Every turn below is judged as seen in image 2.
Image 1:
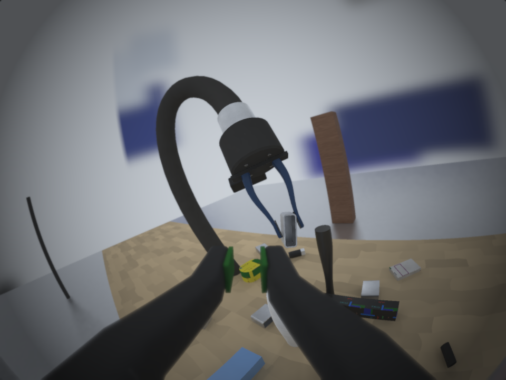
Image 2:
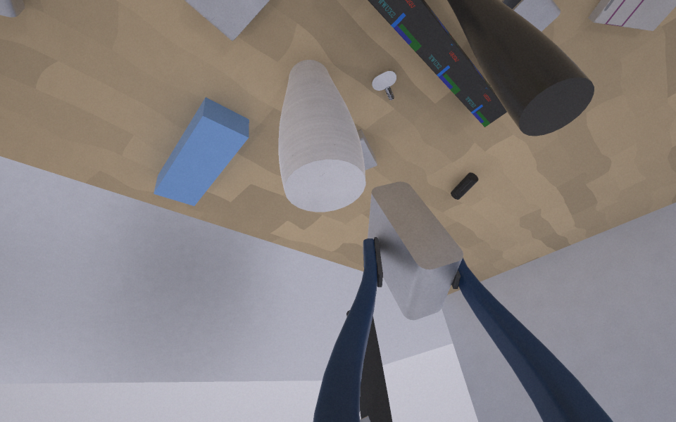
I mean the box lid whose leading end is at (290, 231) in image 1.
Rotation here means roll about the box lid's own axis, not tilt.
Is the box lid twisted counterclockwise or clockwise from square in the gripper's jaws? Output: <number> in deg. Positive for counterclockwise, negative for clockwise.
21.3

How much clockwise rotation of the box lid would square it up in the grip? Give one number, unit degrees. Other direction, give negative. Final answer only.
21.3

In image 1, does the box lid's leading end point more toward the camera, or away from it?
toward

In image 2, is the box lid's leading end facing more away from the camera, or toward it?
away
